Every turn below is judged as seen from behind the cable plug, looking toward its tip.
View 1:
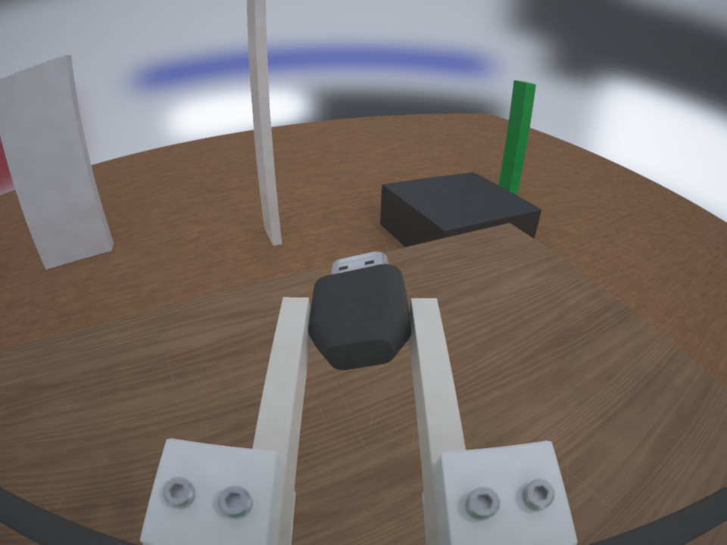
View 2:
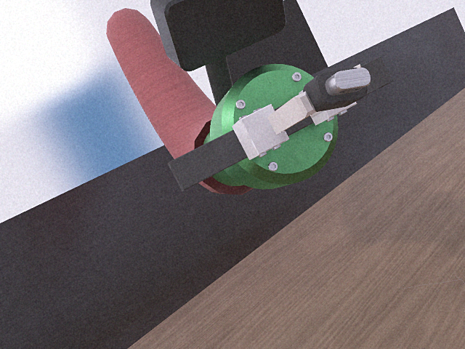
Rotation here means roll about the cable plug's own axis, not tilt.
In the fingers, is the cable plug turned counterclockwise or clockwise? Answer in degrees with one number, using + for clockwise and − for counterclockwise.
-16

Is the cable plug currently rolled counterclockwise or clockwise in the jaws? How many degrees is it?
Counterclockwise, 16 degrees
